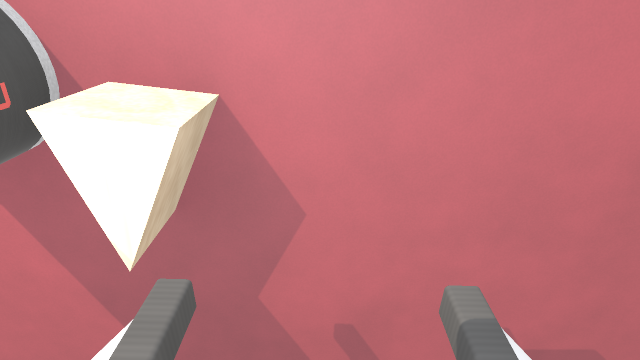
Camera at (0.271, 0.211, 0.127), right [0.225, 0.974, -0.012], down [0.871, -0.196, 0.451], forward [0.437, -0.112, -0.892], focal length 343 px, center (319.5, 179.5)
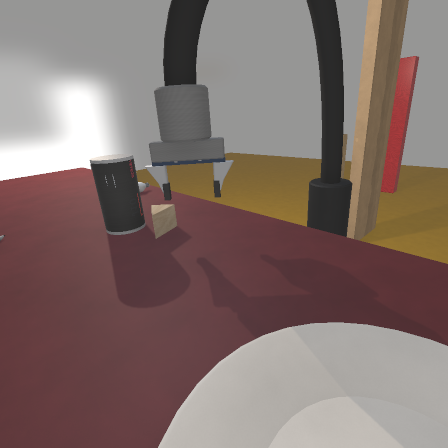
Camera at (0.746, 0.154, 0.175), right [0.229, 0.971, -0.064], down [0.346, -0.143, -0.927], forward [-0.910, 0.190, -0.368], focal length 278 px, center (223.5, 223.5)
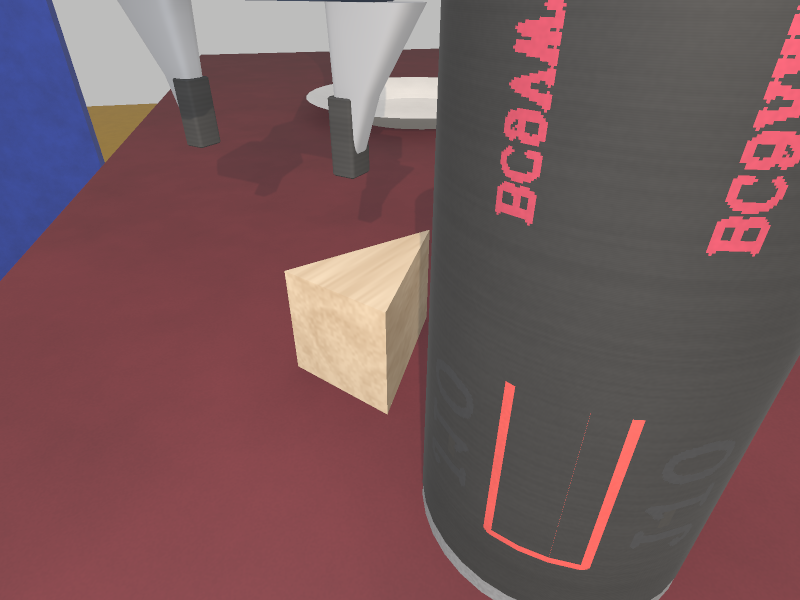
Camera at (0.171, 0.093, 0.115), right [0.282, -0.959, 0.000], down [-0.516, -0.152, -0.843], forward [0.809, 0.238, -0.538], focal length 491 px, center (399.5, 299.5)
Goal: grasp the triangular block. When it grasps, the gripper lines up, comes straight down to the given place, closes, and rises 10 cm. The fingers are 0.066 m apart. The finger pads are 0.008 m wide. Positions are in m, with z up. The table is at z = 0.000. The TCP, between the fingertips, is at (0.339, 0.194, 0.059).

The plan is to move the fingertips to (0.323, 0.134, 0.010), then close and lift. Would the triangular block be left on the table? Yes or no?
No

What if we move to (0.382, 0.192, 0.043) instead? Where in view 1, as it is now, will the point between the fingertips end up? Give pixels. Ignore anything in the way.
(340, 350)
